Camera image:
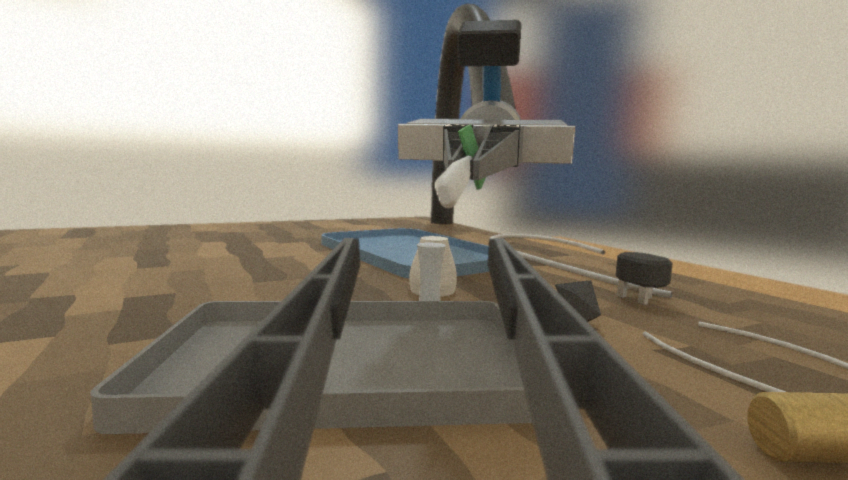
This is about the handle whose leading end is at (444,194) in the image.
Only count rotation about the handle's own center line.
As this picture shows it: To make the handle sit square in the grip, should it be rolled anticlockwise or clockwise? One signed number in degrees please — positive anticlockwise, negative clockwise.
-19
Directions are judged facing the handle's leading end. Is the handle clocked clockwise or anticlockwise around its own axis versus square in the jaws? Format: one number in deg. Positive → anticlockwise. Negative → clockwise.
19
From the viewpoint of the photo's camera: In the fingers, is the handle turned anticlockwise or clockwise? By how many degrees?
19° anticlockwise
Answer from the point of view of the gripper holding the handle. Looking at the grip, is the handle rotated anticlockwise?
No
